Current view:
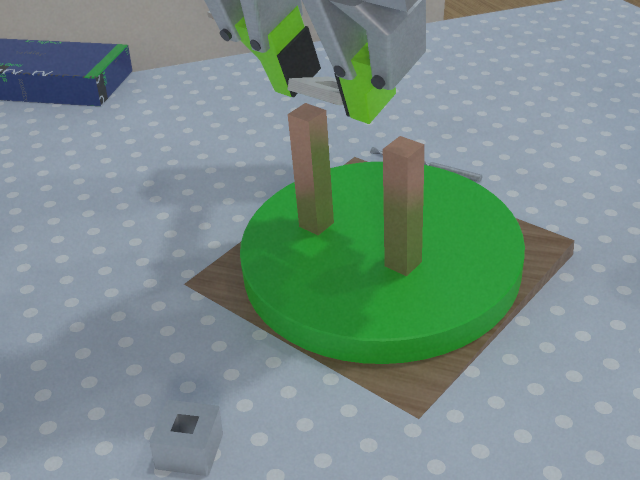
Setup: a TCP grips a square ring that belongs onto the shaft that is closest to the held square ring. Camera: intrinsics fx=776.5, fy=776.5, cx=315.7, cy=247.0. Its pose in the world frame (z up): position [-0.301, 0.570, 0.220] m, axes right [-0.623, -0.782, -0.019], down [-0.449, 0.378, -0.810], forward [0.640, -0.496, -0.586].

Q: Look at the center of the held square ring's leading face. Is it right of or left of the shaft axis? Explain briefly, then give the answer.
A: Leading end at (332, 95), shaft at (306, 112)
Gap along the axis ≈ 10.9 mm
Pushed straight on, it lands at (334, 121)
Its miss has a component of 26.7 px right
Scale that way ≈ 2.63 px/mm
Offset = 26.7 / 2.63 = 10.2 mm
=> Right

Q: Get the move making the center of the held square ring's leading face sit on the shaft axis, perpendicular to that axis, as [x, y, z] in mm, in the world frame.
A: [13.3, 2.7, 0.0]

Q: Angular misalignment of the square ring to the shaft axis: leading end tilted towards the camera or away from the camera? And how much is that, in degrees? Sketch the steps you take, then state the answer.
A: Leading end at (332, 95)
10 mm back along its center line: (337, 68)
If it were straight, that would be at (331, 70)
The difference has a component of 3.8 px away from the camera
At about 1.27 px/mm, that's 3.8 / 1.27 = 3.0 mm
Its tail end leans asin(3.0 / 10) = 17° that way, so its leading end points towards the camera
=> 17° towards

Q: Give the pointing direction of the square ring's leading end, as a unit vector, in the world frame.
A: [-0.09, 0.29, -0.95]

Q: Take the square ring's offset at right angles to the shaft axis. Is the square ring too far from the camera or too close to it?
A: Too close to the camera, by 9.0 mm.

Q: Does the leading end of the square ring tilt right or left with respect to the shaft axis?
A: Left

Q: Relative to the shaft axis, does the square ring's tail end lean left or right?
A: Right

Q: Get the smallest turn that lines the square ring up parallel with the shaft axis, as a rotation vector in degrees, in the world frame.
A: [-21, -6, 0]

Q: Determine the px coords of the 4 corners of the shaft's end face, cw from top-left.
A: (287, 114), (305, 102), (326, 110), (308, 121)

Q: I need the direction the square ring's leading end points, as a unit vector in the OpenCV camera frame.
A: [-0.15, 0.92, 0.36]
